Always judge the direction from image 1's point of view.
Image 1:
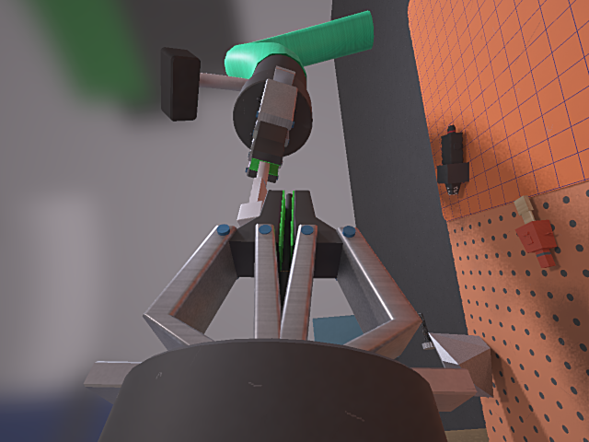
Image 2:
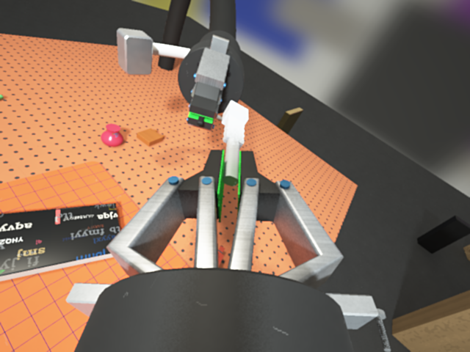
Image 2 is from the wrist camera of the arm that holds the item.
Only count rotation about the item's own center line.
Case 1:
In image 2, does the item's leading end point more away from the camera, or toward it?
Away

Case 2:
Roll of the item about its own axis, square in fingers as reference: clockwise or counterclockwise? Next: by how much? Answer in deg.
28.7° counterclockwise
